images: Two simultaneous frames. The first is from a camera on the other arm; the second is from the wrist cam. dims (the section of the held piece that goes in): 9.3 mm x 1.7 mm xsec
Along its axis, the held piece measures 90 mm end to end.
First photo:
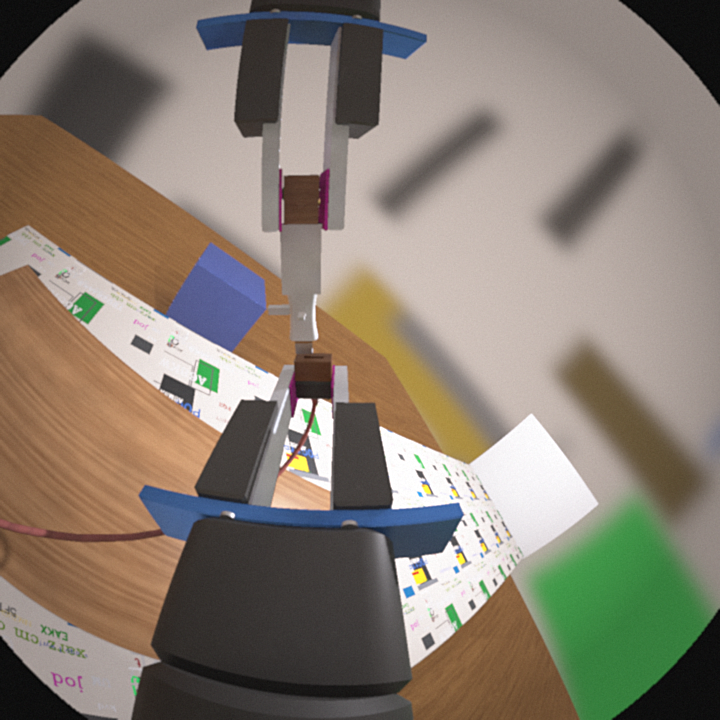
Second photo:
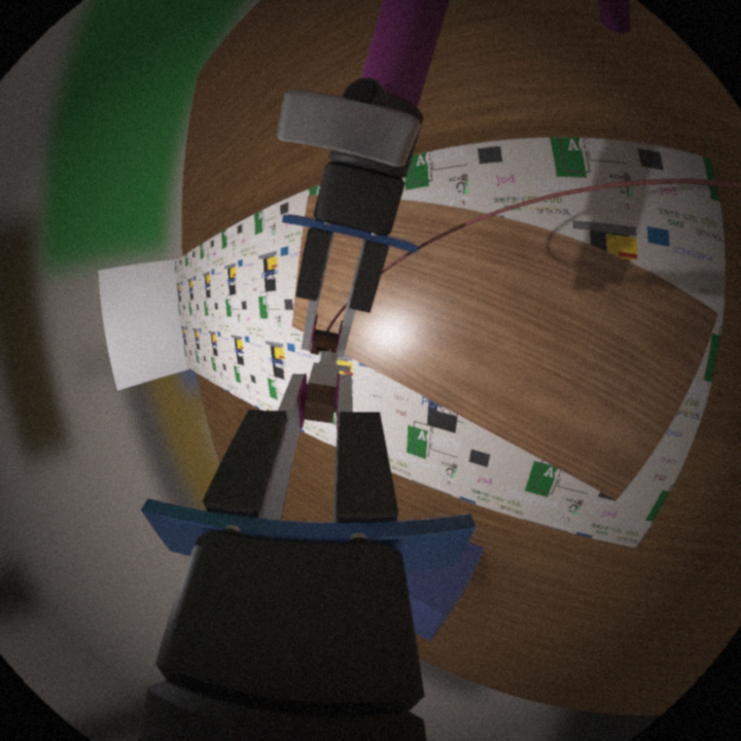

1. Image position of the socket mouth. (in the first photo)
(313, 357)
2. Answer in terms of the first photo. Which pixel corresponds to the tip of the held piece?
(304, 353)
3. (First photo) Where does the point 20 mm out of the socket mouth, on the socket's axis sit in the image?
(312, 321)
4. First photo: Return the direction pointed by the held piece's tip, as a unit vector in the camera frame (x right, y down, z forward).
[-0.05, 0.84, 0.54]
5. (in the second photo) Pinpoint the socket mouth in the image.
(322, 349)
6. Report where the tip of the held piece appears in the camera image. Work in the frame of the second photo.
(328, 353)
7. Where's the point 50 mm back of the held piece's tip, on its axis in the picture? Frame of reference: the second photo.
(324, 379)
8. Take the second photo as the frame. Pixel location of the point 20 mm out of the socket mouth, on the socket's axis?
(320, 362)
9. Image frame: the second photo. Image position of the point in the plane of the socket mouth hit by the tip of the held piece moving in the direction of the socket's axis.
(329, 352)
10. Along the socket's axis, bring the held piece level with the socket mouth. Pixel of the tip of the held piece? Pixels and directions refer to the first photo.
(304, 356)
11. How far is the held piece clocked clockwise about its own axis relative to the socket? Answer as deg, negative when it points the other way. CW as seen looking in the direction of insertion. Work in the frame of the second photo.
-4
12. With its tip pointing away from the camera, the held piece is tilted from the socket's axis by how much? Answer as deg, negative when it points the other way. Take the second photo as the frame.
+10
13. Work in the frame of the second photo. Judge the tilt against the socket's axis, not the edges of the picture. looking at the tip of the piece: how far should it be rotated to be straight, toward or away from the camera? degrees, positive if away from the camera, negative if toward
-10°
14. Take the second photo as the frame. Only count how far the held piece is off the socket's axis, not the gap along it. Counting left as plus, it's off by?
-5.1 mm
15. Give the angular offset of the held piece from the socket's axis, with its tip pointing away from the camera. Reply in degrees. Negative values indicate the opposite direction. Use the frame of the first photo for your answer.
+10
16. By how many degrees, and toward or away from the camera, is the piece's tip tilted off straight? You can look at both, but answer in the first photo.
10 degrees, away from the camera.
